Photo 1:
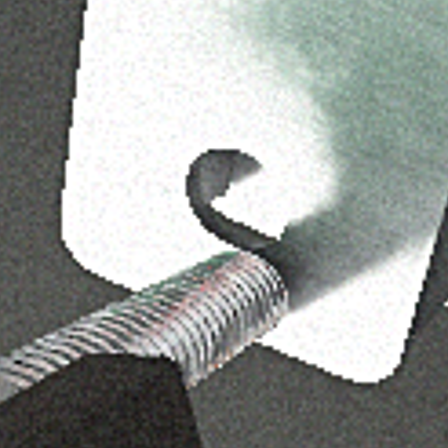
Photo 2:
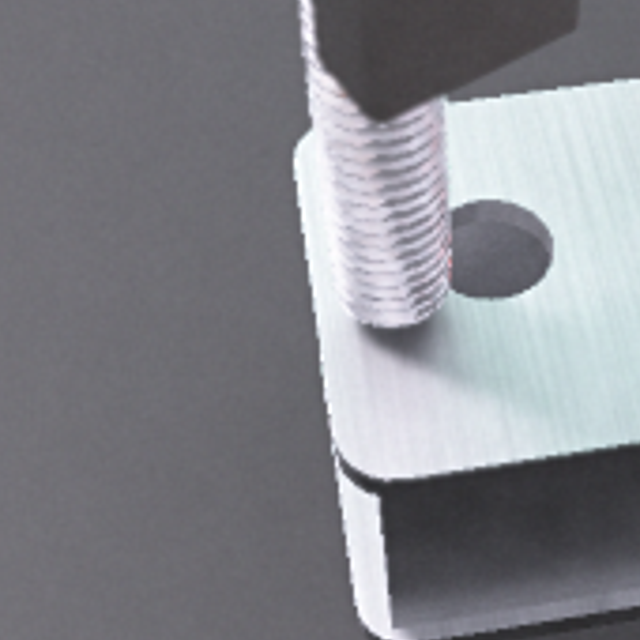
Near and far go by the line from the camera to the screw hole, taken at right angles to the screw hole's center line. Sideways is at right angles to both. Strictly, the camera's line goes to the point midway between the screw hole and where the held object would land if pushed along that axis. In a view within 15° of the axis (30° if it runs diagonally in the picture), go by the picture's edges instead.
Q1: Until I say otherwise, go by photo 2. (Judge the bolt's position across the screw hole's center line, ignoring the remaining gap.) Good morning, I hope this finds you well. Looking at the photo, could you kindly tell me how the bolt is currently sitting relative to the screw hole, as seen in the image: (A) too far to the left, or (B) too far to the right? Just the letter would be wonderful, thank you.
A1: A

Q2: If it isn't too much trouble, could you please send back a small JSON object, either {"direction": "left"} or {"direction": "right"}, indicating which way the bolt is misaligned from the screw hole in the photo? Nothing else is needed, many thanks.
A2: {"direction": "left"}

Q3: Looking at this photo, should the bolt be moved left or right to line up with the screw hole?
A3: It should be moved right.

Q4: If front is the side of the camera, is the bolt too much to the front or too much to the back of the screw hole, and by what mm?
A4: Too much to the front, 6.0 mm.

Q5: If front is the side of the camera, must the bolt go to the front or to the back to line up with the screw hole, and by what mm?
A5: To the back, 6.0 mm.
